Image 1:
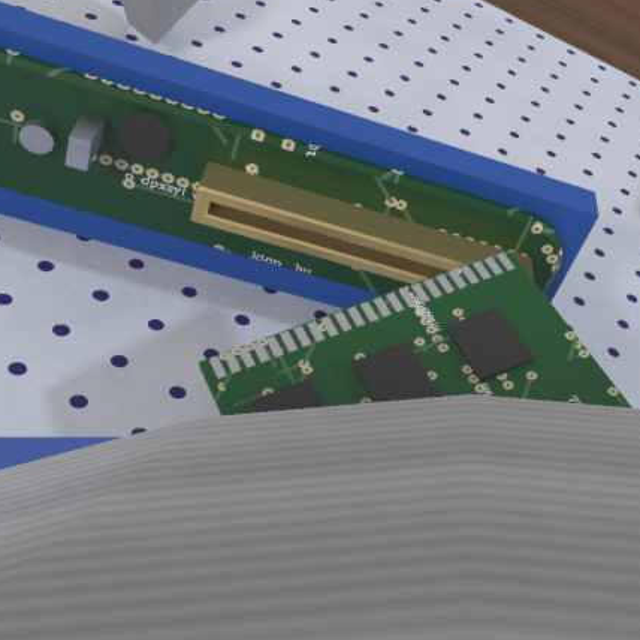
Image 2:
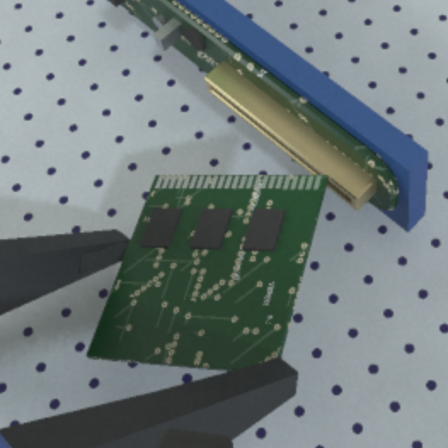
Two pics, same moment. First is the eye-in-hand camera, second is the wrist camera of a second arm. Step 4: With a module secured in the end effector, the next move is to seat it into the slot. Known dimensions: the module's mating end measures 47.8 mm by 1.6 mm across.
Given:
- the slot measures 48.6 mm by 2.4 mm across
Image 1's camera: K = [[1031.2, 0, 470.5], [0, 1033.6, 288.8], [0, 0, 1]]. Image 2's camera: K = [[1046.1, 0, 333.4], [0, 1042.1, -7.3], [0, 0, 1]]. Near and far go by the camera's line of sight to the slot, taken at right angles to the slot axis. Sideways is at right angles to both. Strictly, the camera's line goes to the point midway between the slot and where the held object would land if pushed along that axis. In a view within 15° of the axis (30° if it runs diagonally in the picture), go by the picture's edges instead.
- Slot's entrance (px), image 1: x=366, y=254
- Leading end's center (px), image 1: x=362, y=305
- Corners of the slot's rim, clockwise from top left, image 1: x=209, y=202, x=516, y=292, x=510, y=303, x=206, y=215
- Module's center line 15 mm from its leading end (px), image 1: x=408, y=380
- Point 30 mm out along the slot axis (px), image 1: x=348, y=396
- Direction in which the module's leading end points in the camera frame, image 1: [-0.47, -0.66, 0.58]
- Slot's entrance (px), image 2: x=277, y=142
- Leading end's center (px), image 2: x=239, y=176
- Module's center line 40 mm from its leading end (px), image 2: x=187, y=333
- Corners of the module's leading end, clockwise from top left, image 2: x=157, y=174, x=324, y=174, x=327, y=177, x=160, y=178
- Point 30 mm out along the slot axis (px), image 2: x=189, y=226
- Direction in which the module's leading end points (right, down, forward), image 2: [0.23, -0.75, 0.62]
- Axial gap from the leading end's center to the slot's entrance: 13 mm
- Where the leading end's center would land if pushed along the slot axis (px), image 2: x=277, y=139
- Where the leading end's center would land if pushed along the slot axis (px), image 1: x=369, y=248
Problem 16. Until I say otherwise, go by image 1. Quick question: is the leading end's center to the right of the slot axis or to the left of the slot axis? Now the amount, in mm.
0 mm
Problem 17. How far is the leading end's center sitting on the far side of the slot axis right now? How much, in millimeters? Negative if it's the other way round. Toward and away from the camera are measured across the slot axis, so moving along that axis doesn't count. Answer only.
-1
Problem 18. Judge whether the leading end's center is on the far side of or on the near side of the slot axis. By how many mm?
Near side, 1 mm
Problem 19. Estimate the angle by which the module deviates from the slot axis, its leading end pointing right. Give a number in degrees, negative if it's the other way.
-29
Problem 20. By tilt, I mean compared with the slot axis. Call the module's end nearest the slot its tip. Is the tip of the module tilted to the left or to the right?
The tip is tilted to the left.
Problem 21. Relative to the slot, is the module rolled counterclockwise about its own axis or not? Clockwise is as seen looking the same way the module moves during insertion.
Yes
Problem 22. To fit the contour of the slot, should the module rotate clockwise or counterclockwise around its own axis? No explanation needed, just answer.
Clockwise
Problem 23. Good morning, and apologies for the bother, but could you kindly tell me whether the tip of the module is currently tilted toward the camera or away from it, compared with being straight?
Toward
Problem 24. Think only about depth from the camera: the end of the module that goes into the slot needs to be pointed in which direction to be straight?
Away from the camera
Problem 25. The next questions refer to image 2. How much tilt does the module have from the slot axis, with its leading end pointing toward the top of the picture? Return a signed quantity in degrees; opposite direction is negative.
+25
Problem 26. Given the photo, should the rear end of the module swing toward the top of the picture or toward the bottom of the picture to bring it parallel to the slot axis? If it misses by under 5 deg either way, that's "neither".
Up
